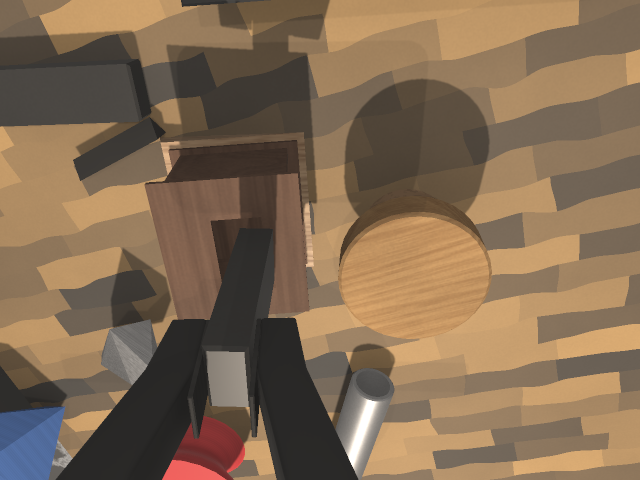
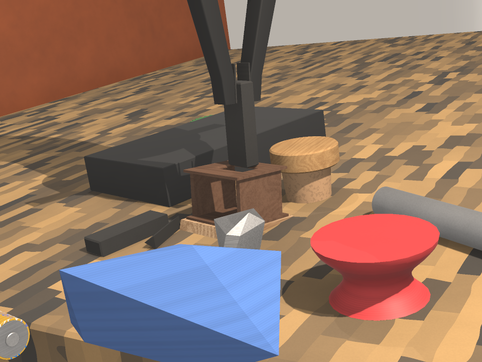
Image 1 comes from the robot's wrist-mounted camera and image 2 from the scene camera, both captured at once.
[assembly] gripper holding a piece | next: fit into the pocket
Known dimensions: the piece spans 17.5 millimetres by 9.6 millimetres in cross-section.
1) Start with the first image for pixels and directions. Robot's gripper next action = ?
Swing the piece's tail end 3° right, pivoting on its tip. Twist it 4° counterclockwise, as seen from its tail end. Shift the piece 5 mm left. Then guide it straight in.
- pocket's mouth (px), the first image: [240, 253]
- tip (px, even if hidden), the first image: [258, 252]
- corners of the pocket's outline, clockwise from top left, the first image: [209, 221], [261, 218], [269, 283], [222, 287]
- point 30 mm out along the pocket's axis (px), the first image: [229, 313]
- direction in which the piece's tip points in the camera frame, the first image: [0.02, -0.50, 0.86]
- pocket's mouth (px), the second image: [238, 167]
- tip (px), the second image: [243, 165]
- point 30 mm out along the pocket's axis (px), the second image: [235, 118]
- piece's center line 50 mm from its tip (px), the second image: [237, 84]
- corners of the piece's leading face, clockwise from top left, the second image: [230, 164], [240, 162], [256, 165], [247, 168]
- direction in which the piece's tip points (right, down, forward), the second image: [0.08, 0.96, 0.25]
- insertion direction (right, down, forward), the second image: [0.05, 0.98, 0.20]
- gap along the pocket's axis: 1 mm
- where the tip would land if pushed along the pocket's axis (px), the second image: [243, 166]
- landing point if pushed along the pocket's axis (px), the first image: [258, 251]
